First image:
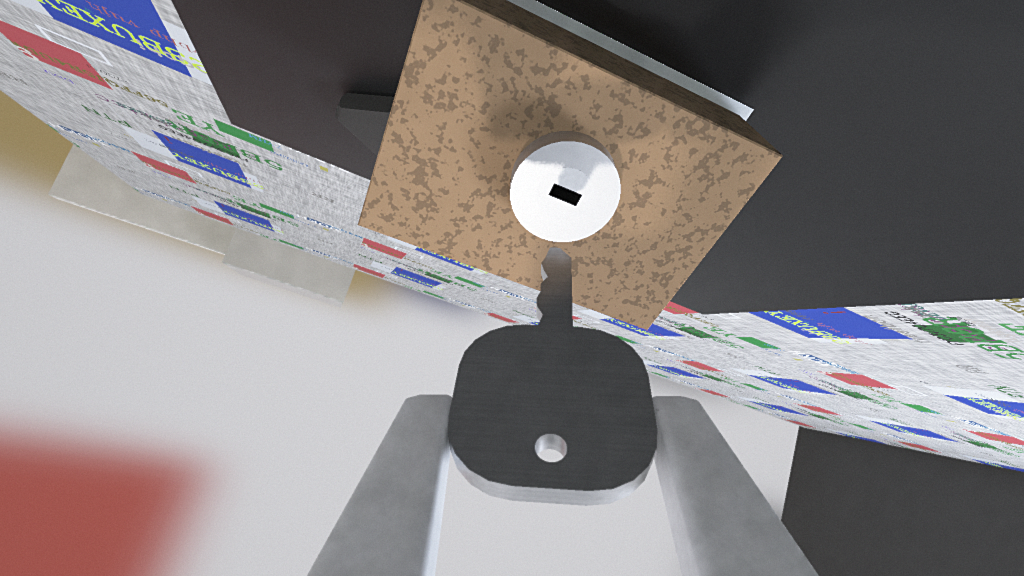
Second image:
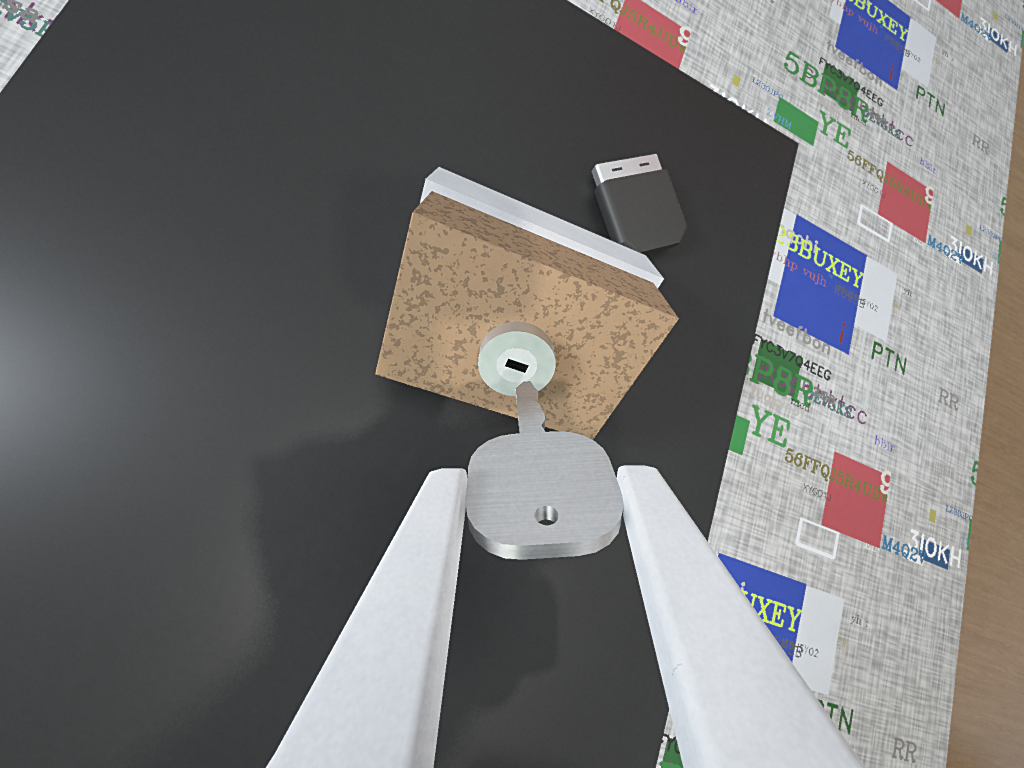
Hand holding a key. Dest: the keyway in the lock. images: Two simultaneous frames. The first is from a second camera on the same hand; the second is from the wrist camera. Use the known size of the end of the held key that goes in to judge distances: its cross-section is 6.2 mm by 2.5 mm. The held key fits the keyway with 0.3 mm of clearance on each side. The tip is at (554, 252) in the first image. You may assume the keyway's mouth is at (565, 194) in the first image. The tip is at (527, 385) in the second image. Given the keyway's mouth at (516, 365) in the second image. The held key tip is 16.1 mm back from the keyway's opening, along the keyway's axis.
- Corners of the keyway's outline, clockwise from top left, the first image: (554, 182), (582, 194), (576, 206), (547, 194)
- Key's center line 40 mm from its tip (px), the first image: (550, 432)
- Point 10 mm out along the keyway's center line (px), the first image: (568, 217)
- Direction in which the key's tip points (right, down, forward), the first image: [0.07, -0.64, 0.76]
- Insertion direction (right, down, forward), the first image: [0.01, -0.59, 0.81]
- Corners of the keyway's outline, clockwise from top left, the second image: (508, 358), (529, 365), (525, 373), (504, 366)
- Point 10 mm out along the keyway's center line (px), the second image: (516, 385)
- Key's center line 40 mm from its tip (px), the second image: (544, 506)
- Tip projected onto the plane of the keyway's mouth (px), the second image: (526, 352)
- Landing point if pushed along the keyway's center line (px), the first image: (550, 213)
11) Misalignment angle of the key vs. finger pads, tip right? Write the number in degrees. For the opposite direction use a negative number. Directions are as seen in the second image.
-3
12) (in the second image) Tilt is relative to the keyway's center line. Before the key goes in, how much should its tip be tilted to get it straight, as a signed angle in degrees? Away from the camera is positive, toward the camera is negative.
-4°
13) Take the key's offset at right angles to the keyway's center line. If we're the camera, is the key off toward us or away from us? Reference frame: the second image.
toward us
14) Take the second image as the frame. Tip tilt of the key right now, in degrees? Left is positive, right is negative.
+3°
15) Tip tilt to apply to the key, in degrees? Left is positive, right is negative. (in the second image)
-3°
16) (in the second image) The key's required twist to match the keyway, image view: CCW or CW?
CW
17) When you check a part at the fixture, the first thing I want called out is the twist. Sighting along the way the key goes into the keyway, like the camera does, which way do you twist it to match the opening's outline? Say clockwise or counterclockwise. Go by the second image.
clockwise
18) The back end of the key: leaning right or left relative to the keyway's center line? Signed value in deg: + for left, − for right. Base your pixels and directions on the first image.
4
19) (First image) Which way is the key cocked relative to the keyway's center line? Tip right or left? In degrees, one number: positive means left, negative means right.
-4
